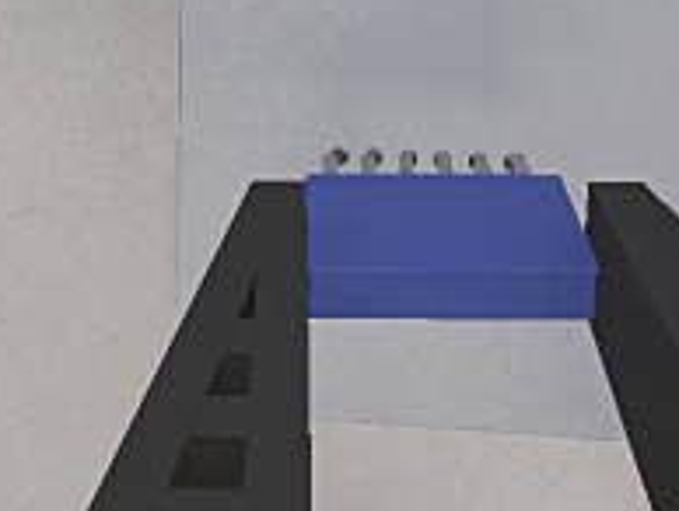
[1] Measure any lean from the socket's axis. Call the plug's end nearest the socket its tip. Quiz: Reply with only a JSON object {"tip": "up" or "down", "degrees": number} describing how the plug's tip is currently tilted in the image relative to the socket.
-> {"tip": "up", "degrees": 17}
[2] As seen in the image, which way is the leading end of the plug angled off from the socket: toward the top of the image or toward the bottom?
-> top
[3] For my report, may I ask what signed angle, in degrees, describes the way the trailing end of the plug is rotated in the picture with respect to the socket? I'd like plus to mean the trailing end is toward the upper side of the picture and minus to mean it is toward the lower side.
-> -17°
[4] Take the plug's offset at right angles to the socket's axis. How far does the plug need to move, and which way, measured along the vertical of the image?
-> 2.3 mm toward the bottom
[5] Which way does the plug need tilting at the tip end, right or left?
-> Right
